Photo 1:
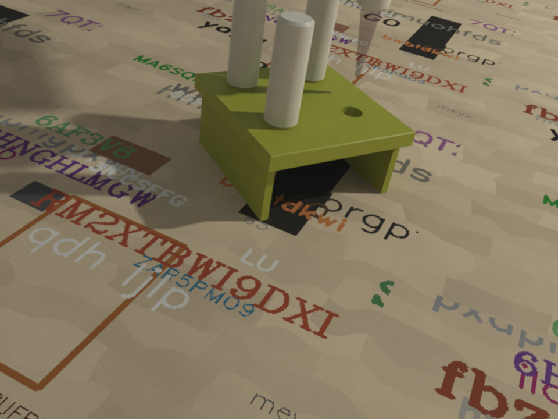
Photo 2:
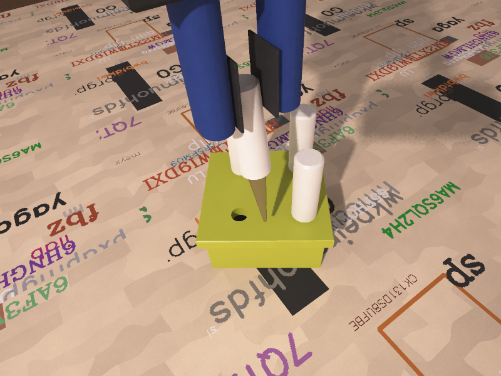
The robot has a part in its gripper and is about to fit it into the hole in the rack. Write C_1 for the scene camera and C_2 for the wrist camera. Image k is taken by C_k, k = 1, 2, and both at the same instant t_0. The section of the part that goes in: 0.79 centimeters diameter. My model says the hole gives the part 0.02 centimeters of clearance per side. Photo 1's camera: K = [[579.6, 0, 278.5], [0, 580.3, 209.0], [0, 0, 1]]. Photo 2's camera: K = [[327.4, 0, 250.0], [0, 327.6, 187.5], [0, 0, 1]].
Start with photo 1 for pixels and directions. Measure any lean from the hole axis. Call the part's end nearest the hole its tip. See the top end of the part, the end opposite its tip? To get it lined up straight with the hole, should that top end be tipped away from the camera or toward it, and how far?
Away from the camera, 8 degrees.
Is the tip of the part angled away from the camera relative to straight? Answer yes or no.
yes
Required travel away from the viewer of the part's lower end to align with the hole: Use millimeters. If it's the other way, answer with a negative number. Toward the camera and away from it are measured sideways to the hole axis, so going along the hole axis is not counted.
-16.0
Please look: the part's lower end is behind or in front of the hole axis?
behind
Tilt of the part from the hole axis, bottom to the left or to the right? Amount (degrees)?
right, 1 degree
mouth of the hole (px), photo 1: (351, 111)
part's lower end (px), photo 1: (357, 76)
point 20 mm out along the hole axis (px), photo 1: (363, 62)
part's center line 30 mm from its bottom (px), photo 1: (372, 3)
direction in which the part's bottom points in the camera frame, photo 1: [-0.09, 0.72, 0.69]
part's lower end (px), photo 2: (265, 220)
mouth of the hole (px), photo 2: (239, 214)
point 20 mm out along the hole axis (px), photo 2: (235, 187)
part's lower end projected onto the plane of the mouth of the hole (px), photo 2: (265, 230)
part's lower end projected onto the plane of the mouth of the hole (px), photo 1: (353, 94)
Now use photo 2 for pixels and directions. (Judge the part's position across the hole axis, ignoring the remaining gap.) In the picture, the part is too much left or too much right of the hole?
Too much right
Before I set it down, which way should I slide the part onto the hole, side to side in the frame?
Left
